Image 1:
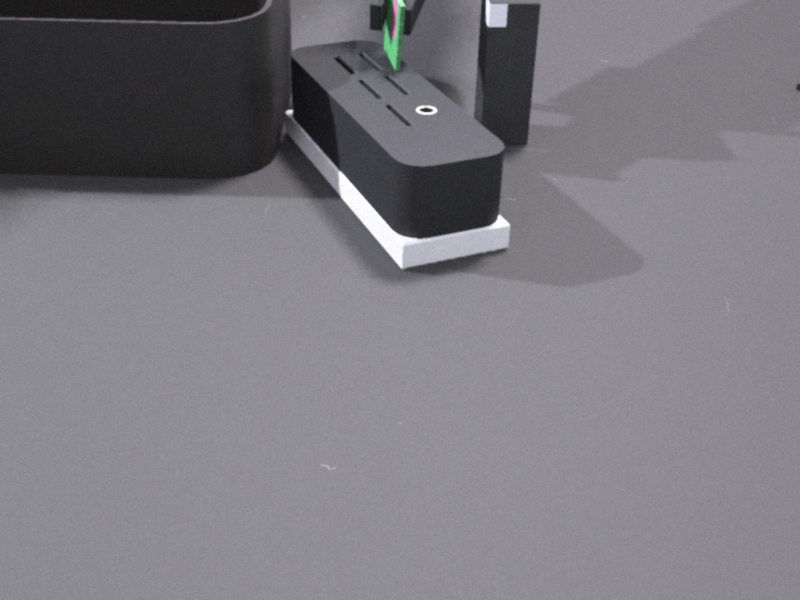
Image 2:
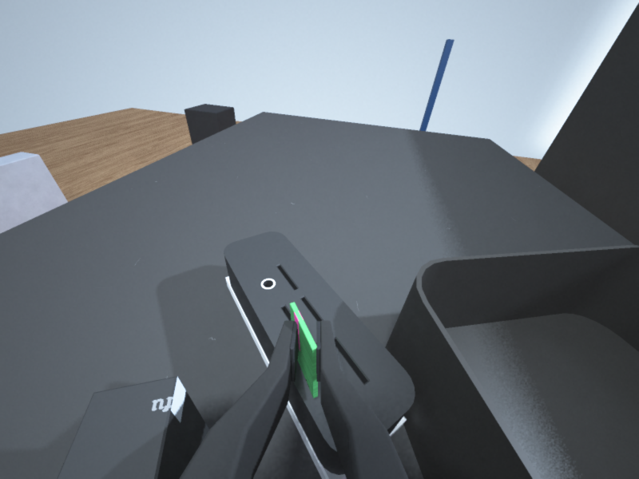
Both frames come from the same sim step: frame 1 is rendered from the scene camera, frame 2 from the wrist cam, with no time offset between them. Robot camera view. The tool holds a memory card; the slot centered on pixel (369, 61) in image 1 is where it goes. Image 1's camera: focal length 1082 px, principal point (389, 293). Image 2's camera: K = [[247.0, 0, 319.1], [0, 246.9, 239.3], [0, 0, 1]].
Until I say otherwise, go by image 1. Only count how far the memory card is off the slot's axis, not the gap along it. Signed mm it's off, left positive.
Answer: -10.3 mm
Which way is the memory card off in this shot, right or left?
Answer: It's off to the right.
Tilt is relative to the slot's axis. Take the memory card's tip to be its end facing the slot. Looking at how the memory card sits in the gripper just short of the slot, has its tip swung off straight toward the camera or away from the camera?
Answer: Its tip has swung 7° away from the camera.
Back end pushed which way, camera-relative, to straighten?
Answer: Away from the camera.
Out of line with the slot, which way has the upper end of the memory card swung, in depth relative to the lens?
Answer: Toward the lens
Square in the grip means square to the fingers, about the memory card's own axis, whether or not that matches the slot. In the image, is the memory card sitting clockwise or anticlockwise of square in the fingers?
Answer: anticlockwise
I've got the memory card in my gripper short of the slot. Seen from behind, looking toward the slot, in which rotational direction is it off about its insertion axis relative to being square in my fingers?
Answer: Counter-clockwise
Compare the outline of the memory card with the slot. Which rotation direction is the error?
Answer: Clockwise
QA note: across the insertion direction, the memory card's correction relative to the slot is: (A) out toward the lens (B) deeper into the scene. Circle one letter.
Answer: B
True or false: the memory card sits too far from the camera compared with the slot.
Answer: False
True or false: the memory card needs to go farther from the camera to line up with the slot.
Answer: True
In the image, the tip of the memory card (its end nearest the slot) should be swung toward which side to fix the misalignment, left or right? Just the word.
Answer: right
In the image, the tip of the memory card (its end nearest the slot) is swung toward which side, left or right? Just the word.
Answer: left
